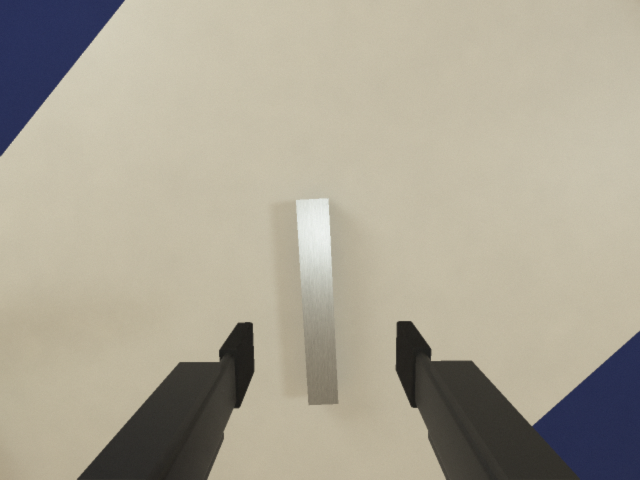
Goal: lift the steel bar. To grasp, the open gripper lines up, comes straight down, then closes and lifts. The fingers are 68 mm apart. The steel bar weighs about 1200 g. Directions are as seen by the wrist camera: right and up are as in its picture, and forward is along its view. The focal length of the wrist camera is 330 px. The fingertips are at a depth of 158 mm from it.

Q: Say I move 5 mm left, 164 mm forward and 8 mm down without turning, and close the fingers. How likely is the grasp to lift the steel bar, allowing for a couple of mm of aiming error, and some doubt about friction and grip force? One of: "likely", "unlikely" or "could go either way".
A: likely
